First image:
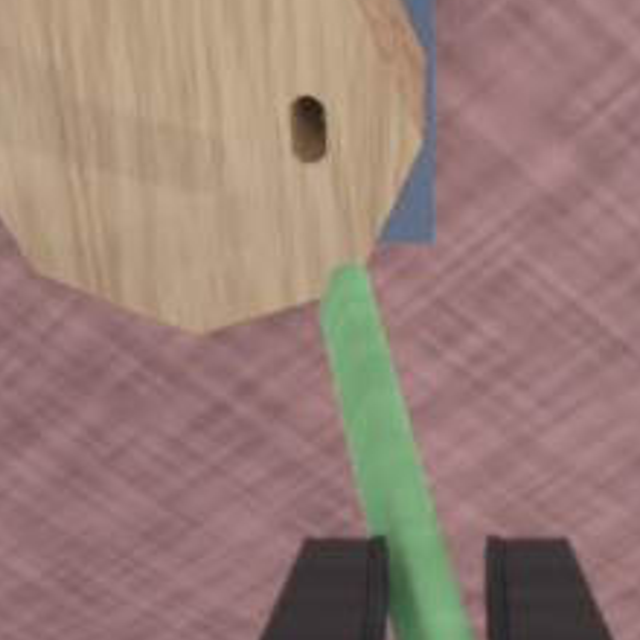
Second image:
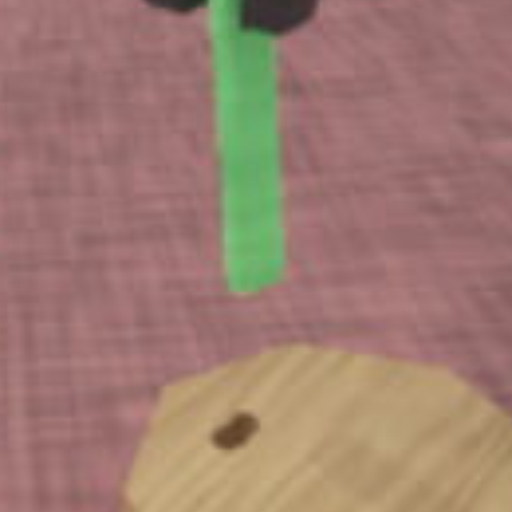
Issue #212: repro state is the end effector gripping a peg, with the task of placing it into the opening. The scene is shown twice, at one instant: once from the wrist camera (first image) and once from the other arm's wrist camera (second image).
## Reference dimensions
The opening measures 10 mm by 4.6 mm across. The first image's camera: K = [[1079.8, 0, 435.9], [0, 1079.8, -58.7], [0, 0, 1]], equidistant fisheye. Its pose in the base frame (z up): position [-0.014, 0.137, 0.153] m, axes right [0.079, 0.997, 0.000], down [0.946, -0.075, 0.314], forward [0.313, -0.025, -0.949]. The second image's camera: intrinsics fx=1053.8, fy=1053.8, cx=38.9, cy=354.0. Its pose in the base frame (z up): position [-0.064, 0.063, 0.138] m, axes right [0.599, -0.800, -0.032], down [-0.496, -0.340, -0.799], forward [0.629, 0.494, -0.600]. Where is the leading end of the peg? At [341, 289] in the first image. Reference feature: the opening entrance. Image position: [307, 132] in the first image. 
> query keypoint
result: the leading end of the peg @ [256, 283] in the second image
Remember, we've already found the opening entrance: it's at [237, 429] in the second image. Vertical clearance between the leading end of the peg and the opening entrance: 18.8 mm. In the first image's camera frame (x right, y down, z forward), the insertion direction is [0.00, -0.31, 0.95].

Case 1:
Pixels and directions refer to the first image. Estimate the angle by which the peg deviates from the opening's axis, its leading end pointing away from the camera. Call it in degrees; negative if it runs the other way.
-3
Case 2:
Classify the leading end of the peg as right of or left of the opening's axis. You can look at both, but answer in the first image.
right
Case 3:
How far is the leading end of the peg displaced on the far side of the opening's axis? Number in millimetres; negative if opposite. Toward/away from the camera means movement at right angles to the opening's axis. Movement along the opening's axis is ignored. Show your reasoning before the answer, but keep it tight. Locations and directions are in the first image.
The first image: leading end at [341, 289], opening at [307, 132]
The second image: leading end at [256, 283], opening at [237, 429]
Let g be the gap along the axis, d the offset away from the first image's camera, and s the offset to the right in the first image
s ≈ 7.5 mm
In the first image it looks 17.4 mm out along the axis: 0.49 g + 0.87 d - 0.05 s = 17.4
In the second image it looks 22.4 mm out along the axis: 0.76 g + 0.5 d + 0.42 s = 22.4
Solving: g = 18.9 mm, d = 9.8 mm
So: 9.8
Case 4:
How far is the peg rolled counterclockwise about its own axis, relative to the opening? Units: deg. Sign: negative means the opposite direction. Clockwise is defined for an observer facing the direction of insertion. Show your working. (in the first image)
Across its leading end, its midline runs from [327, 288] to [356, 290]
Matched to the opening, that would run from [327, 291] to [356, 287]
So it's rolled about 17° clockwise
So: -17
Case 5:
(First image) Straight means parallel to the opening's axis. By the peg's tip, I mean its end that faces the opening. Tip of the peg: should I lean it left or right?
Right.
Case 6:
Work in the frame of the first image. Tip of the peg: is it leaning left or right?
Left.
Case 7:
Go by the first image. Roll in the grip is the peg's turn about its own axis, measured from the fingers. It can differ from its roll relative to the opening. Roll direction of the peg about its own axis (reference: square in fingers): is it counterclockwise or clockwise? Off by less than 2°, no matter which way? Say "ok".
clockwise
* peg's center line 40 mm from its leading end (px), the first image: [412, 567]
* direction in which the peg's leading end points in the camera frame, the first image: [-0.22, -0.40, 0.89]
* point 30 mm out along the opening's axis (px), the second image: [254, 263]
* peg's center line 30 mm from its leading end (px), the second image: [246, 85]
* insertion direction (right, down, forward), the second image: [0.03, 0.80, 0.60]
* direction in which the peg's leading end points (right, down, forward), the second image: [0.13, 0.91, 0.40]
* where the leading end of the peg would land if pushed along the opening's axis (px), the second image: [246, 380]
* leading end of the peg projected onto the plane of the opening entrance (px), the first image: [352, 205]
